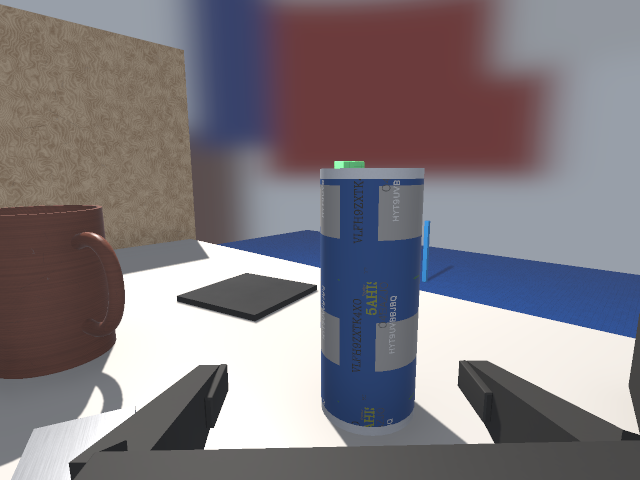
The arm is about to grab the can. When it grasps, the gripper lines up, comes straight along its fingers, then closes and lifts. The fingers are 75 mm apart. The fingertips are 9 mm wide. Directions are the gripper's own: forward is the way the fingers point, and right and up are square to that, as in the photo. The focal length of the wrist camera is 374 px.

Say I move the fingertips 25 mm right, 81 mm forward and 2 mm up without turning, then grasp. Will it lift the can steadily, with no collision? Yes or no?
Yes
